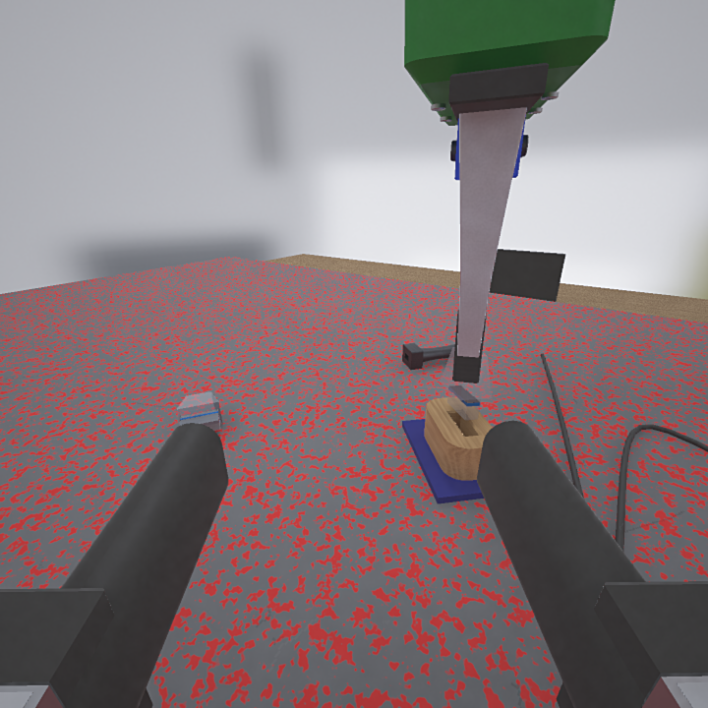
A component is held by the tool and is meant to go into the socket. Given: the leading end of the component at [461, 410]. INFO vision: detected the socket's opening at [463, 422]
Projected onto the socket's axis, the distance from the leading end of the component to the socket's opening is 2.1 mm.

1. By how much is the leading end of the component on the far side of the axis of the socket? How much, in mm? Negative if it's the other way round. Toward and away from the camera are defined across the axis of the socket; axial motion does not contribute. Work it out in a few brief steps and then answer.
Leading end at [461, 410], socket at [463, 422]
Gap along the axis ≈ 2.1 mm
Pushed straight in, it lands at [461, 414]
Its miss has a component of 7.6 px farther from the camera
Scale that way ≈ 1.08 px/mm
Offset = 7.6 / 1.08 = 7.0 mm
=> 7.0

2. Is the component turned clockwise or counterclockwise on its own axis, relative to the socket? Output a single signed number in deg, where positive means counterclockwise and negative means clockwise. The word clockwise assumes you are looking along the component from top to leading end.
3

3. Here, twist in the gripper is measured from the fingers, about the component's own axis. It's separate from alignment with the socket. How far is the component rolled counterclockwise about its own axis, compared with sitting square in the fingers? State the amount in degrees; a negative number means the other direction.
28

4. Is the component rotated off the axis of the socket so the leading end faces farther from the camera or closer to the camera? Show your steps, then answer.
If it were straight, the component would be seen about 59° from end-on
It's seen about 64° from end-on
Its top leans 64 - 59 = 5° farther from the camera, so its leading end points closer to the camera
=> closer

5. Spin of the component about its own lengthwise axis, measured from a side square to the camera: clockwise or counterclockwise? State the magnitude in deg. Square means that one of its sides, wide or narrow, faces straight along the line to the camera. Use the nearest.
counterclockwise, 30°
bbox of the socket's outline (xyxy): [448, 410, 479, 435]
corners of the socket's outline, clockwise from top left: [448, 411], [461, 410], [479, 434], [465, 435]
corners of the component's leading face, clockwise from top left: [447, 402], [458, 402], [477, 419], [464, 420]
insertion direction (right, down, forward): [0.01, 0.92, 0.40]
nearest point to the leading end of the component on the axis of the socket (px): [464, 418]
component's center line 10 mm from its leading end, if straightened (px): [463, 393]
